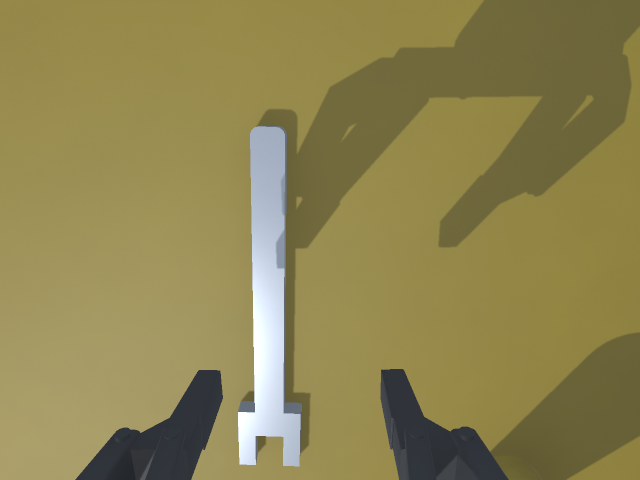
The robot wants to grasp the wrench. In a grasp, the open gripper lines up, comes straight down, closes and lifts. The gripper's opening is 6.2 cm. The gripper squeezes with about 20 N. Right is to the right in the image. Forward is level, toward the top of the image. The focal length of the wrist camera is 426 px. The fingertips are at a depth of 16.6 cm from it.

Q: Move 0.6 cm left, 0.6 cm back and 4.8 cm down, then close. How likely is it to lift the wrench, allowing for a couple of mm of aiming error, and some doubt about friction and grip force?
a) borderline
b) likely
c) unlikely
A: a

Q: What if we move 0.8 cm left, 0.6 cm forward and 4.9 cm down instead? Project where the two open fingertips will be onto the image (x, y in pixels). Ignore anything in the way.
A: (228, 313) and (353, 312)

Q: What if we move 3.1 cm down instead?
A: (238, 342) and (372, 341)
